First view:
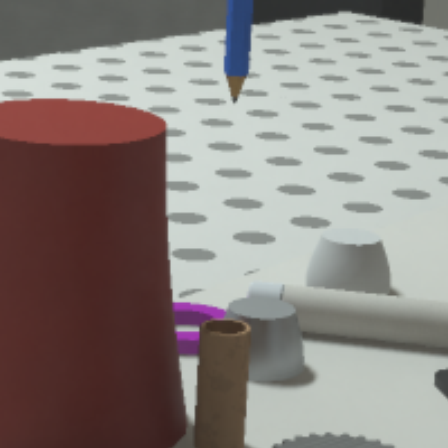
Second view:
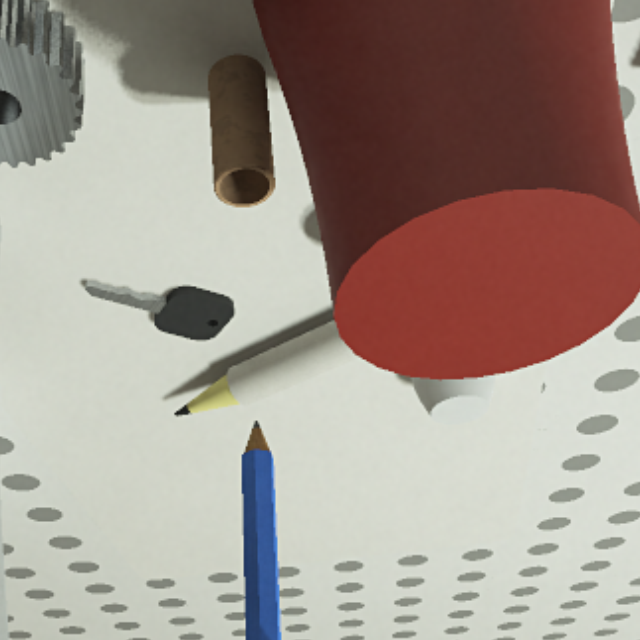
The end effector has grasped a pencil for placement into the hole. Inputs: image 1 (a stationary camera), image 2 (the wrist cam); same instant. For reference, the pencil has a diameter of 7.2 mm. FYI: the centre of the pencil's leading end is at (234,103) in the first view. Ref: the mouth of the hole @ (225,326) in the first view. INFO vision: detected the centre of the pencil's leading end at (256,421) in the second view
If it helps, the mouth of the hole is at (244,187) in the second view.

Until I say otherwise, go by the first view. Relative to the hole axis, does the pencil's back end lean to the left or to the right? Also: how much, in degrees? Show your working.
Leading end at (234,103)
20 mm back along its center line: (238,34)
If it were straight, that would be at (238,34)
The difference has a component of 0.0 px to the left
At about 3.54 px/mm, that's 0.0 / 3.54 = 0.0 mm
Its back end leans asin(0.0 / 20) = 0° that way
So: 0°
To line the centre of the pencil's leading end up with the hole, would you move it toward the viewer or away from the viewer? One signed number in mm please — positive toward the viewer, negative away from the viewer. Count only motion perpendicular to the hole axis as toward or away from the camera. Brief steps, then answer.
The first view: leading end at (234,103), hole at (225,326)
The second view: leading end at (256,421), hole at (244,187)
Let g be the gap along the axis, d the offset away from the first view's camera, and s the offset to the right in the first view
s ≈ -1.2 mm
In the first view it looks 63.4 mm out along the axis: 0.95 g + 0.33 d = 63.4
In the second view it looks -1.1 mm across the axis (right is positive): 0.68 d - 0.73 s = -1.1
Solving: g = 67.7 mm, d = -2.9 mm
So: -2.9
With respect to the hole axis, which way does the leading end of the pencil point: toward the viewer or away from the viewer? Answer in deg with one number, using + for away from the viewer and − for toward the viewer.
3
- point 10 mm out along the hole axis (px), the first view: (227,294)
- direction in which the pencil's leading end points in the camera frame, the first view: [-0.05, 0.96, 0.27]
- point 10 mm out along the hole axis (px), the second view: (246,219)
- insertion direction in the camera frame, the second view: [-0.05, -0.90, 0.43]
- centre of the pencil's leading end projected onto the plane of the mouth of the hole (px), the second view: (239,179)
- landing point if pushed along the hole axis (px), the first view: (221,329)
